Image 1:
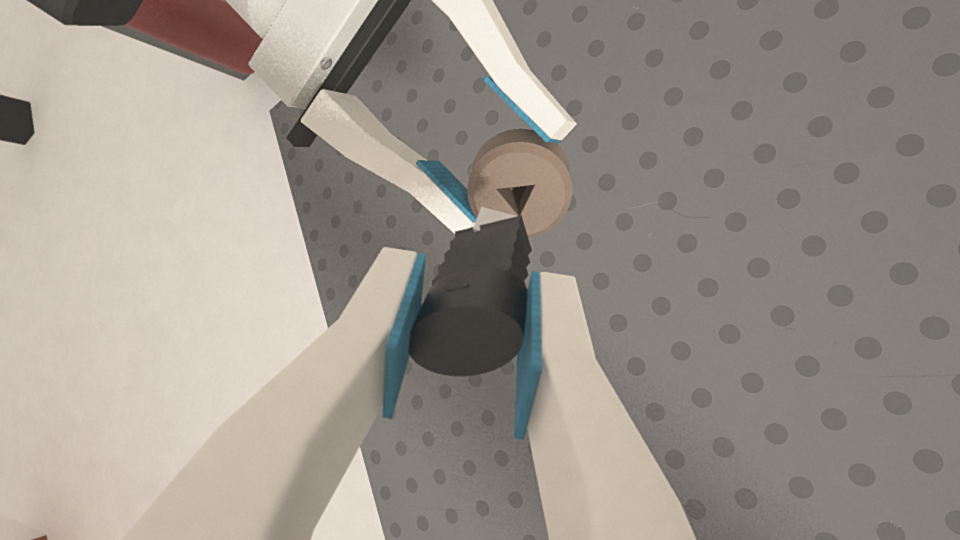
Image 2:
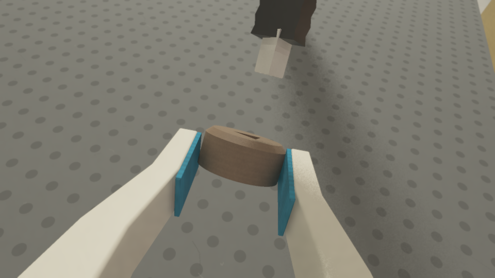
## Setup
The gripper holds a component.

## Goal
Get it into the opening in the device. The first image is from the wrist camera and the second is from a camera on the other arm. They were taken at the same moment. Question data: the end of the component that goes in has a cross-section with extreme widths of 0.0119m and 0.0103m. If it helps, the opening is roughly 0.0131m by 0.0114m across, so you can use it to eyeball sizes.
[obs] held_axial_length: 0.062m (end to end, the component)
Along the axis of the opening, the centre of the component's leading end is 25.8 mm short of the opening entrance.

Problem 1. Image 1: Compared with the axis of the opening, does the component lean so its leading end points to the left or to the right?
right
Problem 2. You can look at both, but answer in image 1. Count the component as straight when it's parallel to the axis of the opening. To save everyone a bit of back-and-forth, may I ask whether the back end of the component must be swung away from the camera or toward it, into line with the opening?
Away
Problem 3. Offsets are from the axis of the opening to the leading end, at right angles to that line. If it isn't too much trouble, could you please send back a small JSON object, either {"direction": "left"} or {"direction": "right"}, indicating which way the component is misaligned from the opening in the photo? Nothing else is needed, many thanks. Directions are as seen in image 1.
{"direction": "left"}
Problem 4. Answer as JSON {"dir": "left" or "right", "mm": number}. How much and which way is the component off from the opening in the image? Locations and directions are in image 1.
{"dir": "left", "mm": 5.0}
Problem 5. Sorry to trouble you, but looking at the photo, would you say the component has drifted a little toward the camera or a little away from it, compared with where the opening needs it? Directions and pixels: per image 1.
toward
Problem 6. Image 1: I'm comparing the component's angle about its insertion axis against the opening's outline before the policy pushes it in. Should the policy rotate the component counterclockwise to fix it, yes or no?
Yes.
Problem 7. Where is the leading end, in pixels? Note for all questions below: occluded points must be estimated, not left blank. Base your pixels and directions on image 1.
(498, 222)
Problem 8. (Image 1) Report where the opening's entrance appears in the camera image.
(516, 197)
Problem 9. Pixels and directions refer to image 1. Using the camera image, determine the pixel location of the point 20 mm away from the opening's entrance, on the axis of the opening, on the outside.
(515, 225)
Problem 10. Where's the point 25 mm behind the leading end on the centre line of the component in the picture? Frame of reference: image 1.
(487, 259)
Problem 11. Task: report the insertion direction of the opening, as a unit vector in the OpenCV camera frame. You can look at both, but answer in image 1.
[0.09, -0.53, 0.84]
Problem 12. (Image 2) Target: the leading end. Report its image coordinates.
(268, 74)
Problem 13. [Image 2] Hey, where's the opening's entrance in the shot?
(249, 136)
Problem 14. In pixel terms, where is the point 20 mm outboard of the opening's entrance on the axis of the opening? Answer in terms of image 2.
(263, 90)
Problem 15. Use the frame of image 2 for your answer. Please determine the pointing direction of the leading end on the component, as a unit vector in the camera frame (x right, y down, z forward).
[-0.24, 0.95, 0.21]
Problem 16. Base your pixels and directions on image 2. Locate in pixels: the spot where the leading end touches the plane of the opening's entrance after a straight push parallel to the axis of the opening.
(250, 137)
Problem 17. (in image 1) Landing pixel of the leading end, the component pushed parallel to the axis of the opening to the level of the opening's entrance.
(502, 186)
